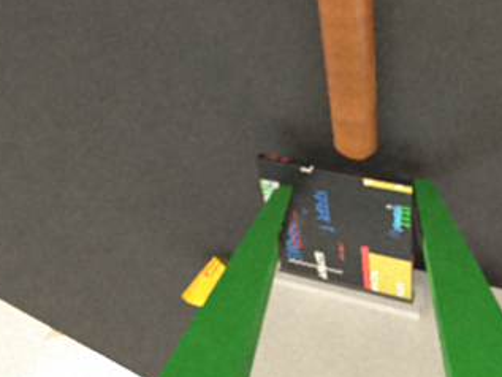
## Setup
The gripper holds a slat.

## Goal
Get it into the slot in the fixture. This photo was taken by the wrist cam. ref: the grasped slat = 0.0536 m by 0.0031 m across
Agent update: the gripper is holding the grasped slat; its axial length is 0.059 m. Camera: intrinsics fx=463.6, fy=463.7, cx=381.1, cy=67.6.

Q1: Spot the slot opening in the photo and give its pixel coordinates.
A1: x=344, y=281
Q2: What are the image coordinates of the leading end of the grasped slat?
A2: x=345, y=279
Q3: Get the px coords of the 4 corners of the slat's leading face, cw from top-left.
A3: x=284, y=261, x=412, y=292, x=411, y=299, x=281, y=267
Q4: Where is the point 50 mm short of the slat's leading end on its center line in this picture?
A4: x=334, y=189
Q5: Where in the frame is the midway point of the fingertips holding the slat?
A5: x=353, y=187
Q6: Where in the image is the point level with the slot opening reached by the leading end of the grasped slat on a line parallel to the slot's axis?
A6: x=345, y=280
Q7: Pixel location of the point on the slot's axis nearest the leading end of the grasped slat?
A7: x=344, y=280
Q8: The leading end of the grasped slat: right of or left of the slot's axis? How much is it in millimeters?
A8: 0 mm
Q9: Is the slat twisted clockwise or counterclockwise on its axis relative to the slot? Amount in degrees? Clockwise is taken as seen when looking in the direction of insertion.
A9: 0 degrees
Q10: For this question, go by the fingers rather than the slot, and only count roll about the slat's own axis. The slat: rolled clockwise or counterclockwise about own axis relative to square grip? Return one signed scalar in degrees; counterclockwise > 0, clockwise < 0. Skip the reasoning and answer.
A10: -18
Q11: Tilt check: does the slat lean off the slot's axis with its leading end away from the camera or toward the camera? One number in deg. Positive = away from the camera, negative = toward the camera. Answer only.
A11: -5
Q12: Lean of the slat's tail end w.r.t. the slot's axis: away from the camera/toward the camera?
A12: Away
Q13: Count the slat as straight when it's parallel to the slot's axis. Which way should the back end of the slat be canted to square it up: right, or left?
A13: It should be canted left.
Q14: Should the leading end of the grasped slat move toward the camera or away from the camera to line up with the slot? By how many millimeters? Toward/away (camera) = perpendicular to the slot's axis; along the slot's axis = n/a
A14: 0 mm
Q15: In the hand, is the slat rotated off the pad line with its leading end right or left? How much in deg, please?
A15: 0 degrees
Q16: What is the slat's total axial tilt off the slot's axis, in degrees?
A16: 7 degrees
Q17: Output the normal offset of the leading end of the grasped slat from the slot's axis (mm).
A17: 0 mm
